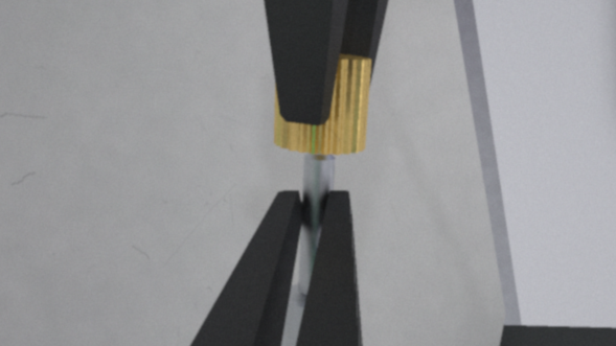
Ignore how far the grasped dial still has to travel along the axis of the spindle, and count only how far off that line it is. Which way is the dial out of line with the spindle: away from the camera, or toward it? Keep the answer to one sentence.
It is out of line toward the camera.
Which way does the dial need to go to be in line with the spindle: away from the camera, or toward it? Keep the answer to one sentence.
It needs to go away from the camera.
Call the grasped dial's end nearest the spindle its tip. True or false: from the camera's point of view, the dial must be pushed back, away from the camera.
True
